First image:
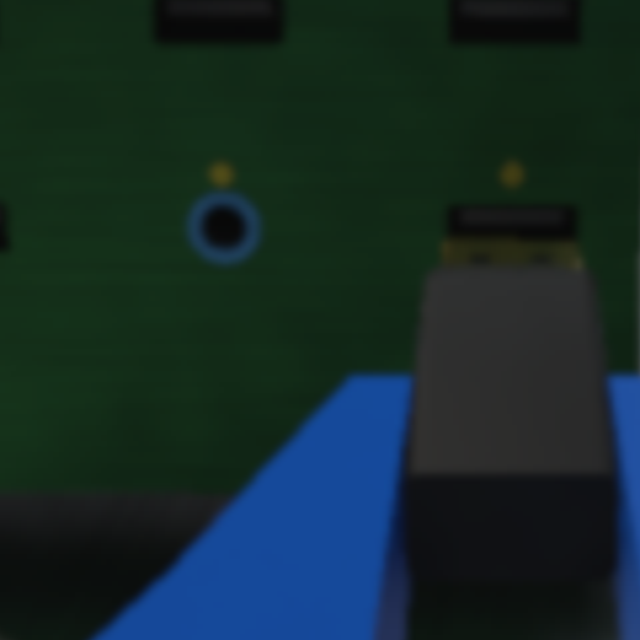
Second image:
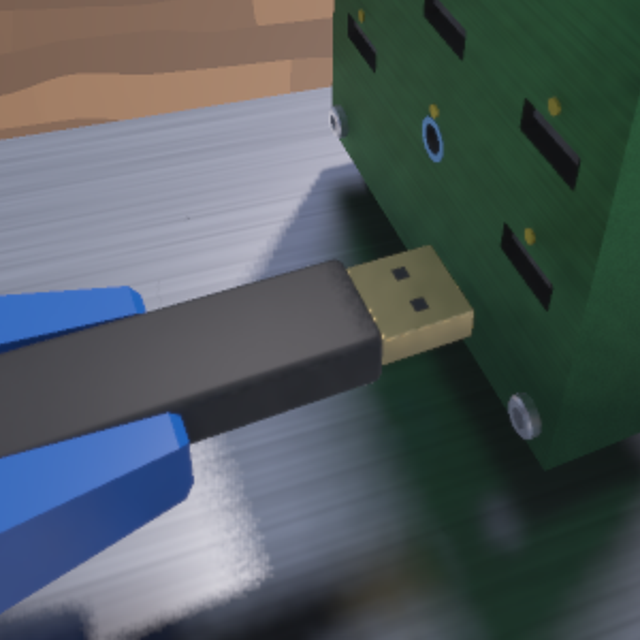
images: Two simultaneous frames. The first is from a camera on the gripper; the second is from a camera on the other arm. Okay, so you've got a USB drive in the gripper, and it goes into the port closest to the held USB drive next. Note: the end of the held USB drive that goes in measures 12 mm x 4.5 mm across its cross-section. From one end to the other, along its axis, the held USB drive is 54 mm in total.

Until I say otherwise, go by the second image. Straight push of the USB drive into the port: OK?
Yes. It's lined up and straight, so guide it straight in.
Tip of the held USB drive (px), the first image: (511, 264)
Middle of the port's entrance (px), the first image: (512, 228)
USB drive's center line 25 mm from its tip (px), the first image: (510, 366)
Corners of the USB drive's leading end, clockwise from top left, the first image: (443, 239), (578, 240), (577, 288), (443, 288)
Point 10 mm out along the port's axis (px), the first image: (511, 261)
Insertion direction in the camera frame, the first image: [-0.14, -0.34, 0.93]
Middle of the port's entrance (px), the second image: (525, 265)
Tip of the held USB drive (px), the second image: (451, 288)
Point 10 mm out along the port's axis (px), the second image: (454, 287)
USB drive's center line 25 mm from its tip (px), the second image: (252, 350)
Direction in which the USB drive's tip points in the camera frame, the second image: [0.90, -0.21, 0.39]
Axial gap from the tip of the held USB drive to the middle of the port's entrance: 10.5 mm
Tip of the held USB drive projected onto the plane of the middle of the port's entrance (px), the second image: (525, 265)
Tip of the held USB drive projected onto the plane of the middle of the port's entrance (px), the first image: (511, 228)
